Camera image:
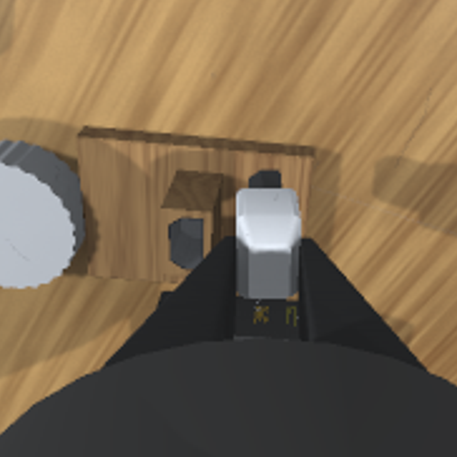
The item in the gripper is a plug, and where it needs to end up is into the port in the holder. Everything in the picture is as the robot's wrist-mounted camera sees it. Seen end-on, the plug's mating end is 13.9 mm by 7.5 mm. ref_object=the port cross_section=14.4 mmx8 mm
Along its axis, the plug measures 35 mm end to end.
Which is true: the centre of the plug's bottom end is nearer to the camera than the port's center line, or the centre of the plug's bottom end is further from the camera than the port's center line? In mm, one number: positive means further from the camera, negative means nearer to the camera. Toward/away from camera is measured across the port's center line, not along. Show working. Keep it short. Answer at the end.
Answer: Tip at (263, 196), port at (186, 243)
Gap along the axis ≈ 2.1 mm
Pushed straight in, it lands at (264, 192)
Its miss has a component of 69.1 px nearer to the camera
Scale that way ≈ 3.55 px/mm
Offset = 69.1 / 3.55 = 19.5 mm
Final answer: -19.5

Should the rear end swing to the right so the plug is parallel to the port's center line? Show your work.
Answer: Tip at (263, 196)
30 mm back along its center line: (268, 259)
If it were straight, that would be at (254, 259)
The difference has a component of 13.6 px to the right
At about 4.91 px/mm, that's 13.6 / 4.91 = 2.8 mm
Its rear end leans asin(2.8 / 30) = 5° that way, so its tip points to the left
Final answer: no
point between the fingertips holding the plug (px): (267, 264)
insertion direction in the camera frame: [0.02, -0.53, 0.85]
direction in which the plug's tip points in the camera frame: [-0.07, -0.53, 0.84]
